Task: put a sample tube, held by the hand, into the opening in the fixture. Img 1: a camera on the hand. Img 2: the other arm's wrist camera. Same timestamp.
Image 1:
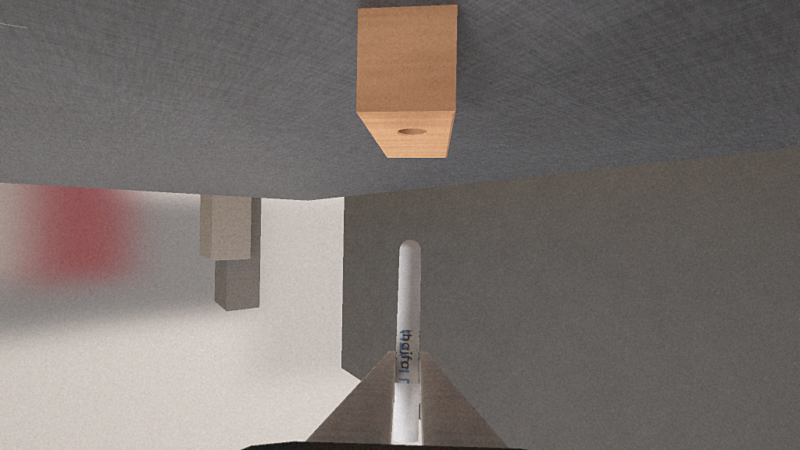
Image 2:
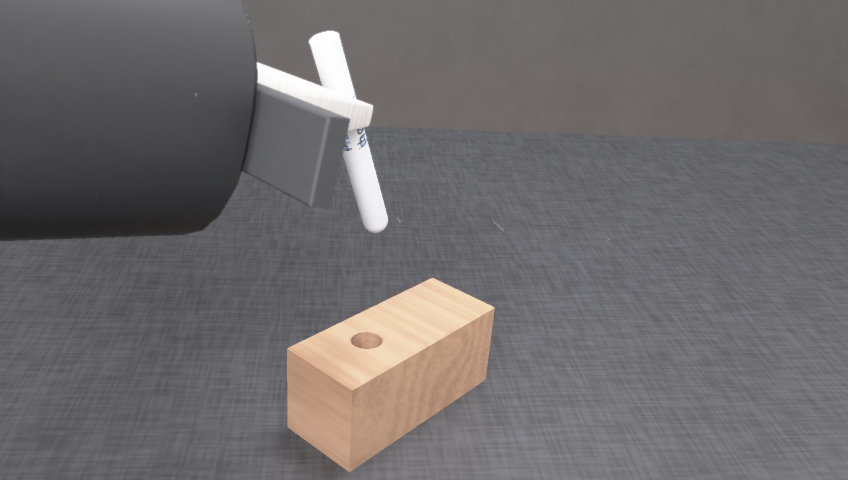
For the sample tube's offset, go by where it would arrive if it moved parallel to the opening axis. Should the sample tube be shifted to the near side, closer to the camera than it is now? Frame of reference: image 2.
Yes

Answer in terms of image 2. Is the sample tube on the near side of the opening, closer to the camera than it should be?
No

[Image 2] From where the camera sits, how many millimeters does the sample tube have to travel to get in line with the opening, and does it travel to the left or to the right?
2.2 mm, to the left

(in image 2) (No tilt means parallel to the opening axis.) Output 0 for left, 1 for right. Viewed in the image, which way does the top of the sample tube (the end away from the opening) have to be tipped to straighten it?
1

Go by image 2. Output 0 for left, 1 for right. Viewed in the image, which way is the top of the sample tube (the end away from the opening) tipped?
0

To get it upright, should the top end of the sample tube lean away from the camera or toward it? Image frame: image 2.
away

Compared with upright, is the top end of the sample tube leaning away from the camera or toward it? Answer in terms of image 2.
toward

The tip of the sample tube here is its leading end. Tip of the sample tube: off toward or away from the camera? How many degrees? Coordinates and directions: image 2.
Away, 14°
